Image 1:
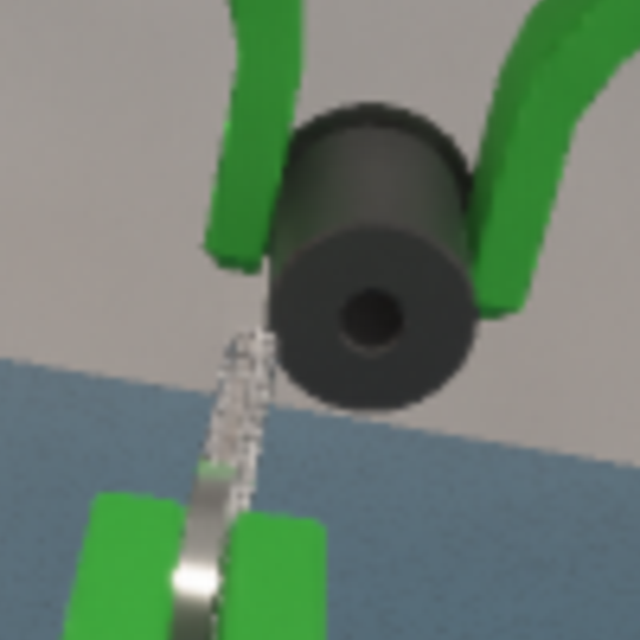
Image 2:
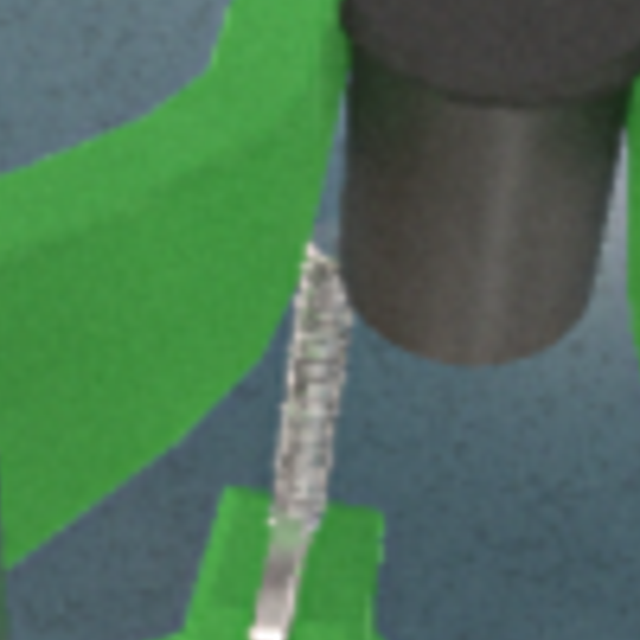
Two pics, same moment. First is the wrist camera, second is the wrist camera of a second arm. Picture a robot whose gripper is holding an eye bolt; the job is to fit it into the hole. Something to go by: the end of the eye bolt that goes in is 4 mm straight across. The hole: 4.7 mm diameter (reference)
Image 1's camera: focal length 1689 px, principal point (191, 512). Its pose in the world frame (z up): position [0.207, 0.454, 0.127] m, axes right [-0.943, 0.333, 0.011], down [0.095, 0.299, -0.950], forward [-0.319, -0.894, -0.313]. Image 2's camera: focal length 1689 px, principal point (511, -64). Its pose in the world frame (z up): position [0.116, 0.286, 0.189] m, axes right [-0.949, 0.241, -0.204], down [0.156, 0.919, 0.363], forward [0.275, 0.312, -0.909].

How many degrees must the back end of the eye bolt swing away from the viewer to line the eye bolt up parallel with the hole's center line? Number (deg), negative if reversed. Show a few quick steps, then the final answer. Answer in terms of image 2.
Leading end at (336, 239)
30 mm back along its center line: (295, 518)
If it were straight, that would be at (318, 512)
The difference has a component of 8.5 px toward the viewer
At about 11.68 px/mm, that's 8.5 / 11.68 = 0.7 mm
Its back end leans asin(0.7 / 30) = 1° that way, so its leading end points away from the viewer
=> 1
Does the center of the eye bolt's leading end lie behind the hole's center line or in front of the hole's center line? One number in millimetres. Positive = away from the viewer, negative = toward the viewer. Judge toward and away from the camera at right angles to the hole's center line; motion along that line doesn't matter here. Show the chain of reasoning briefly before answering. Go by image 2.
Image 2: leading end at (336, 239), hole at (466, 266)
Image 1: leading end at (253, 347), hole at (371, 322)
Let g be the gap along the axis, d the offset away from image 2's camera, and s the offset to the right in image 2
s ≈ -8.4 mm
In image 2 it looks -0.6 mm out along the axis: 0.67 g - 0.74 d - 0.04 s = -0.6
In image 1 it looks 1.4 mm out along the axis: 0.43 g + 0.86 d + 0.28 s = 1.4
Solving: g = 2.2 mm, d = 3.3 mm
=> 3.3
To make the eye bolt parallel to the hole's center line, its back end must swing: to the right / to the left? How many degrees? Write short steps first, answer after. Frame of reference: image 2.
Leading end at (336, 239)
30 mm back along its center line: (295, 518)
If it were straight, that would be at (318, 512)
The difference has a component of 22.8 px to the left
At about 13.3 px/mm, that's 22.8 / 13.3 = 1.7 mm
Its back end leans asin(1.7 / 30) = 3° that way, so its leading end points to the right
=> Right, 3°
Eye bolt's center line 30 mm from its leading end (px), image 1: (209, 547)
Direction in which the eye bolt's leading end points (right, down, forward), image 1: [0.12, -0.49, 0.86]
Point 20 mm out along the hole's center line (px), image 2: (440, 460)
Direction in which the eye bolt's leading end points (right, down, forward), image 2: [0.16, -0.80, -0.57]
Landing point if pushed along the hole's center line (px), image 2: (337, 216)
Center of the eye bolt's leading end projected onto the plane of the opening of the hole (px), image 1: (255, 335)
